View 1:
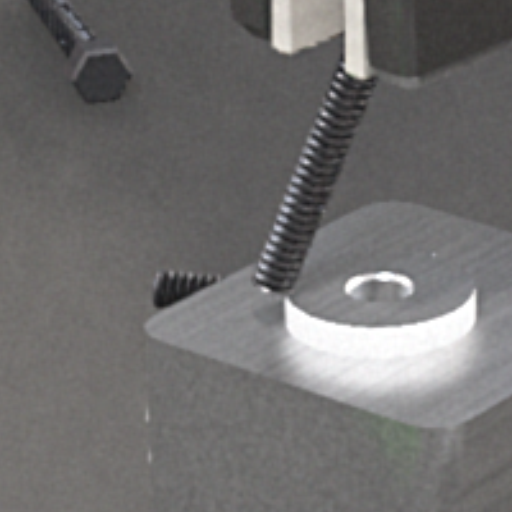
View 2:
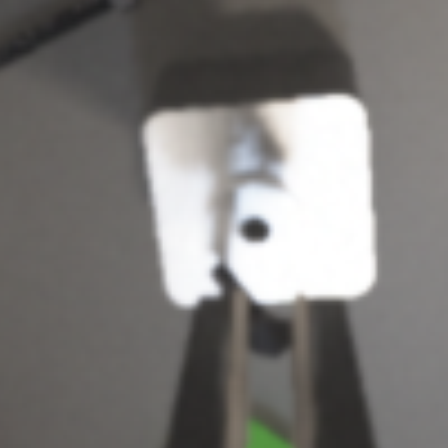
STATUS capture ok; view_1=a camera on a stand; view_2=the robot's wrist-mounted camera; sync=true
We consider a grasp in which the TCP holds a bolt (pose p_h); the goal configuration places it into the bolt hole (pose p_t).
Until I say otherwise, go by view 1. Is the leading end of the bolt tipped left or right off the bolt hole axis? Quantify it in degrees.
Left, 21.0°

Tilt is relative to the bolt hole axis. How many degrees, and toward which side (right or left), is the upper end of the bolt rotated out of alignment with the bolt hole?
21.0° to the right

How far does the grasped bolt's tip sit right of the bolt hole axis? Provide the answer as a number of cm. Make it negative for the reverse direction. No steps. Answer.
-0.95

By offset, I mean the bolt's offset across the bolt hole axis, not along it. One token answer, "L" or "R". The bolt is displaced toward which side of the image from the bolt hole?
L

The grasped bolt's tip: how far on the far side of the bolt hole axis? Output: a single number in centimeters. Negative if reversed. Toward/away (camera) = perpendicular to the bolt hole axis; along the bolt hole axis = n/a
-0.11

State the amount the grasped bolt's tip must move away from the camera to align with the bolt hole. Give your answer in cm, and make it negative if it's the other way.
0.11
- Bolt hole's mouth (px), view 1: (379, 287)
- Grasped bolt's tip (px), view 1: (271, 287)
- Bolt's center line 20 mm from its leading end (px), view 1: (350, 89)
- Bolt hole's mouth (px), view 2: (255, 231)
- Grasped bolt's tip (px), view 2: (219, 272)
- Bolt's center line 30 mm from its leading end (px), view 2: (268, 332)
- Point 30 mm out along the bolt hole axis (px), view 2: (253, 335)
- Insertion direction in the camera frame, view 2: [0.00, -0.49, 0.87]
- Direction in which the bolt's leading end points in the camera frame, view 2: [-0.27, -0.25, 0.93]
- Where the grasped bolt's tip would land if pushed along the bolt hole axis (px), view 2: (219, 270)
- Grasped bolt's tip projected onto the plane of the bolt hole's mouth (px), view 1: (271, 295)

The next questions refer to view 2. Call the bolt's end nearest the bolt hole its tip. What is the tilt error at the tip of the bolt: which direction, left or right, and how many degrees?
Left, 15.0°

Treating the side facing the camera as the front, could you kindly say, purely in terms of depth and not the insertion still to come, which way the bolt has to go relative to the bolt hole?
Toward the front

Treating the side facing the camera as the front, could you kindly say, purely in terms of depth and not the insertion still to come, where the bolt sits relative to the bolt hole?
Behind it
